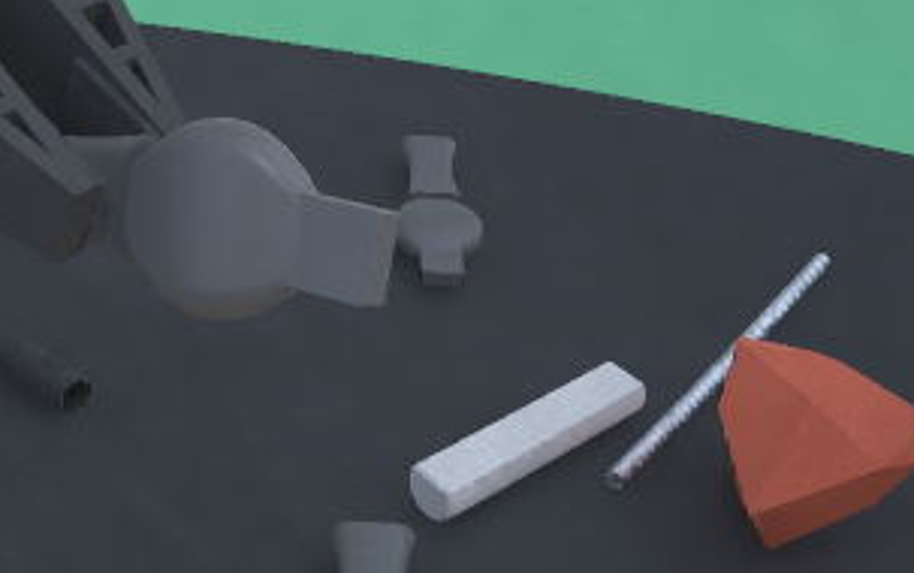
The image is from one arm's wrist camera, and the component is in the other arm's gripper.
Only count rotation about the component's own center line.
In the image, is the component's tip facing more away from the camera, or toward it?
Toward
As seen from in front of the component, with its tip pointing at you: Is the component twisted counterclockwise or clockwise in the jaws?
Clockwise
